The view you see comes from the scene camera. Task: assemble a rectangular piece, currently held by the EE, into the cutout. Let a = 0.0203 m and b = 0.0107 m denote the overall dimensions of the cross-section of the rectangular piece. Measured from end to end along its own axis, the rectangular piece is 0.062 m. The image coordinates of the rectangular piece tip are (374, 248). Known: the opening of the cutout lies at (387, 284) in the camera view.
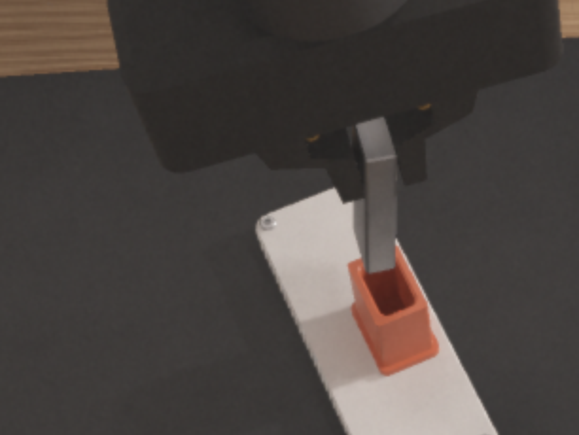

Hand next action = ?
Tilt the rectangular piece's upper end 6 deg left, pivoting on its tip. Roll it 9 deg counterclockwise, as seen from its upper end. Shift the rectangular piece 2.2 mm right. Then guide it straight in.
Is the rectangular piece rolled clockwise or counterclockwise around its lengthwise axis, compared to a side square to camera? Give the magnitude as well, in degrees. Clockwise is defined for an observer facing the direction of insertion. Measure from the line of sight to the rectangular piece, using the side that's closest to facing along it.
counterclockwise, 14 deg
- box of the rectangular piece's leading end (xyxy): [354, 224, 394, 273]
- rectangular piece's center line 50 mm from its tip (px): (374, 157)
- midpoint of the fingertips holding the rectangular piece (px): (377, 167)
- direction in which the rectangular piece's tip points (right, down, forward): [-0.07, 0.62, 0.78]
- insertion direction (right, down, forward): [0.02, 0.58, 0.81]
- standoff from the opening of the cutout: 23.7 mm
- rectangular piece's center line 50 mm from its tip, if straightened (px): (358, 163)
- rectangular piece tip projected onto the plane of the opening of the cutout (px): (380, 284)
